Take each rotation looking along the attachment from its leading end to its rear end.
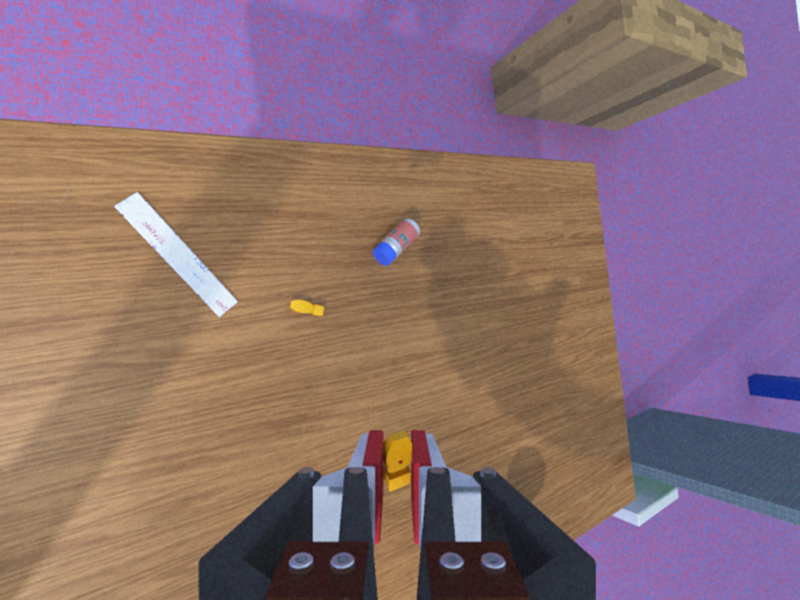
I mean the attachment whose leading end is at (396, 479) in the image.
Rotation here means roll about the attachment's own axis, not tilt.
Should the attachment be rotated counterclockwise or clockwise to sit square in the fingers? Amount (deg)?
counterclockwise, 23°
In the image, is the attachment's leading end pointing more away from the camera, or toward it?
away
